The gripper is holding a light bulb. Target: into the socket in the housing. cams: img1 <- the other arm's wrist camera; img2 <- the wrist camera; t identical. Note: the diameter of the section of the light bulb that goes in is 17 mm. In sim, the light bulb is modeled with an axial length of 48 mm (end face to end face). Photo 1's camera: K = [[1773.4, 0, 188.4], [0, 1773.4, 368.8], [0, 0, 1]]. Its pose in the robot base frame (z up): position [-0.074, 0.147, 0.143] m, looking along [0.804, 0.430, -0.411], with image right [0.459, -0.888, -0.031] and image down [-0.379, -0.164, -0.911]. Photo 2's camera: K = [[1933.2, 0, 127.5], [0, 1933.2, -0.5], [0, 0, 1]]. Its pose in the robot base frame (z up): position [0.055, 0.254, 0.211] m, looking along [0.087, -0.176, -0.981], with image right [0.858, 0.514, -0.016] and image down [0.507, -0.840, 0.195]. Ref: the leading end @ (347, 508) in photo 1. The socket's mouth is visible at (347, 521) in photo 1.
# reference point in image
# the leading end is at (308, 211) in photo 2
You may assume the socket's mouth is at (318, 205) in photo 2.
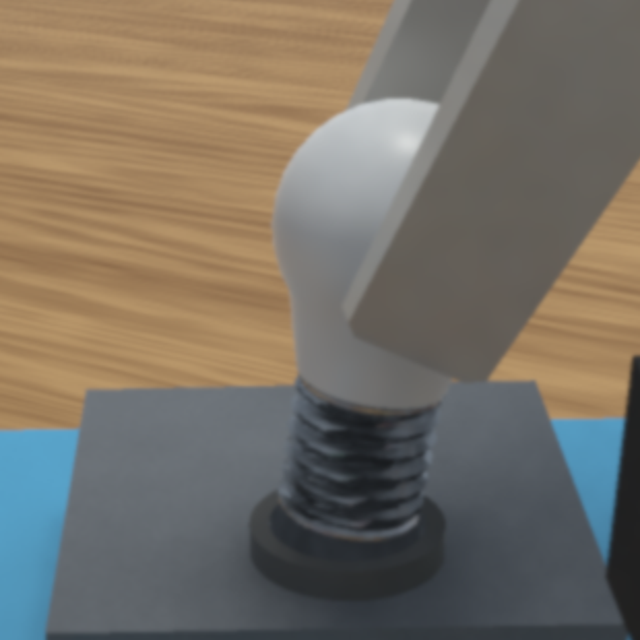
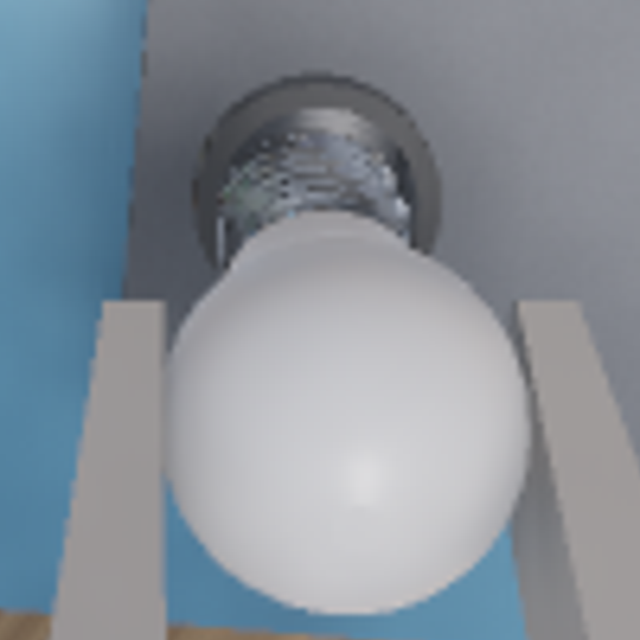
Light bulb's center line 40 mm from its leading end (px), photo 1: (406, 179)
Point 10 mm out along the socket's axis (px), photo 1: (347, 444)
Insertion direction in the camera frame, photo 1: [0.03, 0.91, 0.41]
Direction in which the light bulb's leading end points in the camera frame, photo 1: [-0.12, 0.91, 0.40]
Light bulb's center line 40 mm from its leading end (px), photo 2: (349, 461)
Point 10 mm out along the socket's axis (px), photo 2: (327, 239)
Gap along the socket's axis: 2.2 mm
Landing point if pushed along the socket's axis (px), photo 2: (307, 204)
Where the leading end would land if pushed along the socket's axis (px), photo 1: (347, 525)
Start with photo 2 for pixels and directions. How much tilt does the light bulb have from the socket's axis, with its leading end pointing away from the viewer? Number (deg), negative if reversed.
-8
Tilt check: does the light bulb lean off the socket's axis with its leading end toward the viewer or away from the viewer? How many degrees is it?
Toward, 8°
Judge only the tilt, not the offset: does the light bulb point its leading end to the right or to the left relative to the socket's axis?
Right
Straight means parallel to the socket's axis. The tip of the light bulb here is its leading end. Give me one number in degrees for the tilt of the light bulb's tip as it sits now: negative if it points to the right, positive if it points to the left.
-2°
